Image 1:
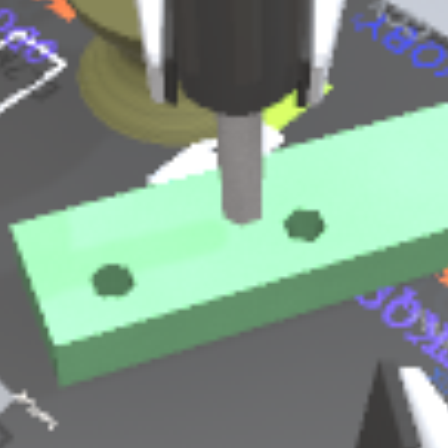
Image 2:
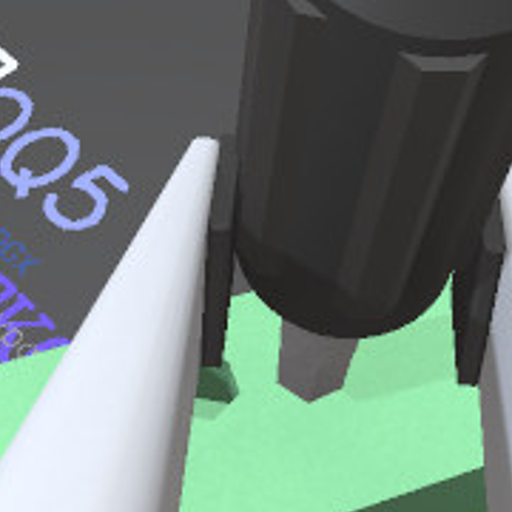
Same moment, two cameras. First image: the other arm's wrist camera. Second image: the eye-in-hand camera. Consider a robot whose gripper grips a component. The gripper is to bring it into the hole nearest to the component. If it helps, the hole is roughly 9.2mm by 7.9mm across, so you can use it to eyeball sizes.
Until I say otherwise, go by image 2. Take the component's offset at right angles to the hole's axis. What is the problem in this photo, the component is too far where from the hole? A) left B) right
B

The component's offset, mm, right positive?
12 mm

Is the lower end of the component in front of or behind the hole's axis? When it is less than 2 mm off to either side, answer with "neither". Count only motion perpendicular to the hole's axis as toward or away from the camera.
neither

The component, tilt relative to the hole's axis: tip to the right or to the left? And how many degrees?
Left, 3 degrees

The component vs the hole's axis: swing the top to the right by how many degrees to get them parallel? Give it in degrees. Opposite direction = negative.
-3

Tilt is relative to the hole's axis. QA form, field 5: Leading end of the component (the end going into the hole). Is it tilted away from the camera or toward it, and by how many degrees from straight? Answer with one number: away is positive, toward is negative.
7°

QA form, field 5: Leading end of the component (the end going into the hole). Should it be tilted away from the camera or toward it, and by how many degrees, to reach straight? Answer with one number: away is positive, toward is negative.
-7°

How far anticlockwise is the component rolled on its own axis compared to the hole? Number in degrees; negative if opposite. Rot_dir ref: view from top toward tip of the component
-23
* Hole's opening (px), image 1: (304, 225)
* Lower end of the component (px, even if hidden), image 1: (242, 213)
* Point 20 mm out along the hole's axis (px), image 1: (313, 156)
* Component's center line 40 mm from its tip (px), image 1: (237, 43)
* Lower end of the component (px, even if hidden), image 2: (310, 369)
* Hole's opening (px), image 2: (201, 386)
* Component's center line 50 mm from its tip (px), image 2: (370, 144)
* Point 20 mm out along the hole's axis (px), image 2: (198, 293)
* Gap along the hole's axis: 4 mm
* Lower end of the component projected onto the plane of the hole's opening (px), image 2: (308, 386)
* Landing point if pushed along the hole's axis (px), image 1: (241, 226)
